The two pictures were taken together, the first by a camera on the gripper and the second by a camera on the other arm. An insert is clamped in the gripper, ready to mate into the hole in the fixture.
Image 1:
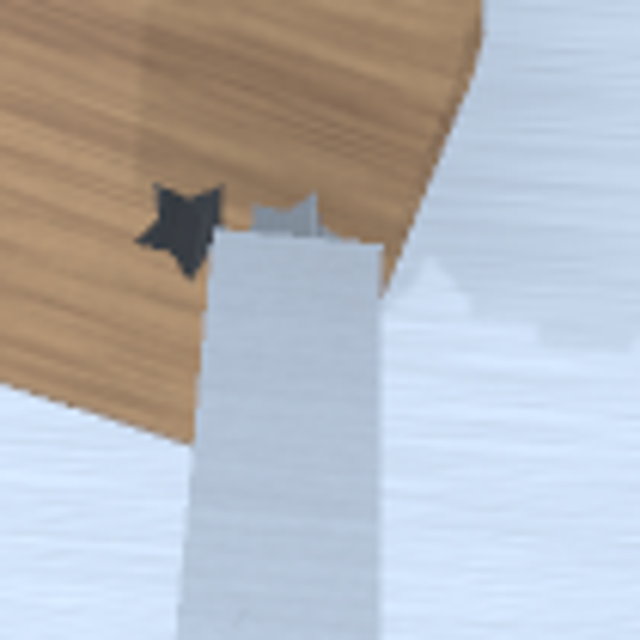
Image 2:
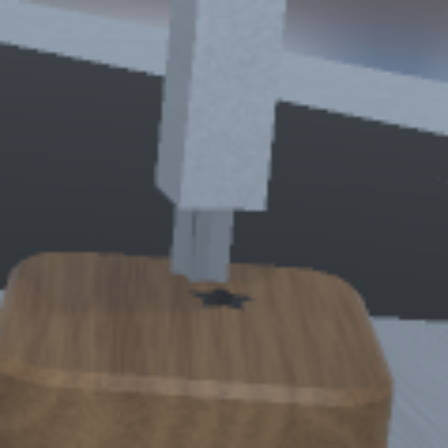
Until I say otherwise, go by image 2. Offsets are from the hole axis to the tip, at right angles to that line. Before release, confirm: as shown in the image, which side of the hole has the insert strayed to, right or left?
Left
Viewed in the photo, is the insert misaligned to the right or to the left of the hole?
Left
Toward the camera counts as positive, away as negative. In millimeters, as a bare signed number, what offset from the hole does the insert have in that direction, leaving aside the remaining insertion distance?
-5.6
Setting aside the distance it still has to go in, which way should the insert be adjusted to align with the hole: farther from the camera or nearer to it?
Nearer
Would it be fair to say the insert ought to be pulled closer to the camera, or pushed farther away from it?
pulled
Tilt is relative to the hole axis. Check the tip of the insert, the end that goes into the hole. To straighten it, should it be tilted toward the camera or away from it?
Away from it
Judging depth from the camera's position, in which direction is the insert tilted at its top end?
Away from the camera's position
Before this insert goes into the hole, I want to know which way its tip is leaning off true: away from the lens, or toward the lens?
Toward the lens
